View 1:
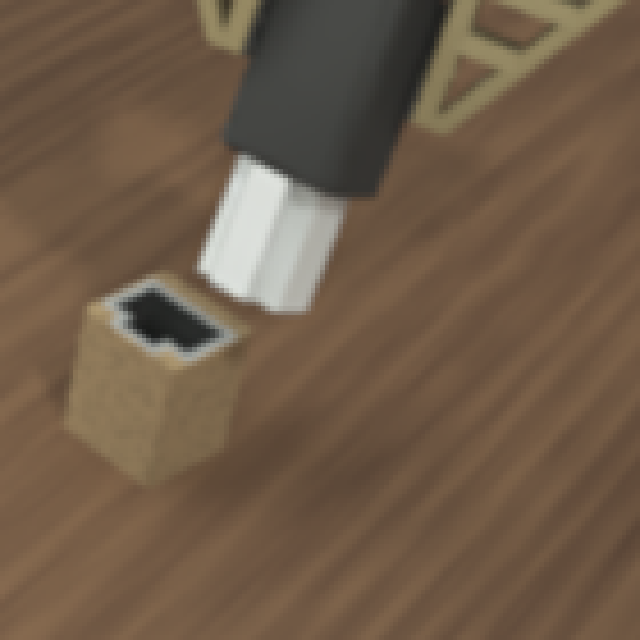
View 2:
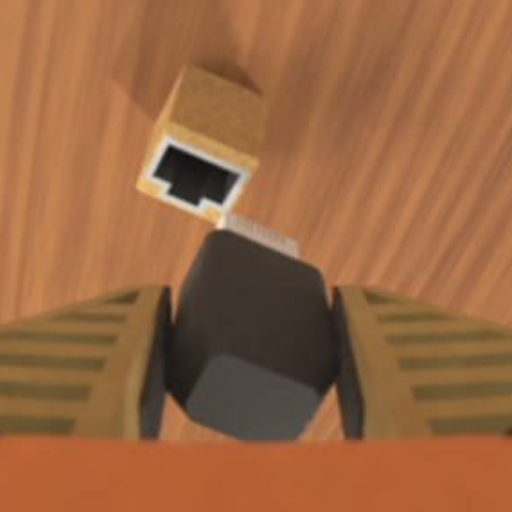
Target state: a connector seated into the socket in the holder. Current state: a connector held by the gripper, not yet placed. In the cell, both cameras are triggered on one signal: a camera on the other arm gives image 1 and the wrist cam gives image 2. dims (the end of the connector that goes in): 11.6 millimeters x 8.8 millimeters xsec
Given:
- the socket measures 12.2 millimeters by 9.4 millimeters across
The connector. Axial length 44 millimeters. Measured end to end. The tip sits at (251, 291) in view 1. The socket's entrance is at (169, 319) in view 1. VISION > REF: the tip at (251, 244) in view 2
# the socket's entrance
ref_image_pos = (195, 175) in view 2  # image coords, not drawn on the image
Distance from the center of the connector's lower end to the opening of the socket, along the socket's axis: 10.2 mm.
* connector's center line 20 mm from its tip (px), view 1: (312, 130)
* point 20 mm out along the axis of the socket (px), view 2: (175, 263)
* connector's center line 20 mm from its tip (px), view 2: (251, 302)
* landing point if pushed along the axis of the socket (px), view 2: (257, 201)
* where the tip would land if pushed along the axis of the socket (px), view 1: (234, 363)
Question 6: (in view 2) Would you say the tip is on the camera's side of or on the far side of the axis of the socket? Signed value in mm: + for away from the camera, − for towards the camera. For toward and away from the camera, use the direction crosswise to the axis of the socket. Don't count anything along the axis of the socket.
3
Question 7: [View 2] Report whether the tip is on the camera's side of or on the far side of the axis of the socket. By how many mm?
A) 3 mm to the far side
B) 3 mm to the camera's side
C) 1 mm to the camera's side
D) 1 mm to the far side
A
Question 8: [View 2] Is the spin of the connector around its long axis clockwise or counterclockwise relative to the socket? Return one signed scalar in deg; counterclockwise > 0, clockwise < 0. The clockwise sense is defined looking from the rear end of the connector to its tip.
1
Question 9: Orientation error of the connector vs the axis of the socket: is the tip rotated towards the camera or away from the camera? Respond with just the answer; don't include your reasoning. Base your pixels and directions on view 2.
away
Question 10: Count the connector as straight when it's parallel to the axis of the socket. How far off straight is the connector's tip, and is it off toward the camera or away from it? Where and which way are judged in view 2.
21°, away from the camera
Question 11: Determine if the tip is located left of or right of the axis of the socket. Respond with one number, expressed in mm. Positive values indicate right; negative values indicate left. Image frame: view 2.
10
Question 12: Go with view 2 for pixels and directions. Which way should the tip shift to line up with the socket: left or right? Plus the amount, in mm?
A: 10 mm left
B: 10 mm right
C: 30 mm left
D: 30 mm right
A
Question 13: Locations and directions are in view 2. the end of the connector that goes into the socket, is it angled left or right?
left
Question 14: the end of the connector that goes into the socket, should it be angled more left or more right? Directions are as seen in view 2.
right
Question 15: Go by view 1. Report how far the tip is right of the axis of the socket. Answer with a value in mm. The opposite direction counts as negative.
9
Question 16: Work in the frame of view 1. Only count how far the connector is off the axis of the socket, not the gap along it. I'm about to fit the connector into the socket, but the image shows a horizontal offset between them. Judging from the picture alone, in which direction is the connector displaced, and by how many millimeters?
Right, 9 mm.
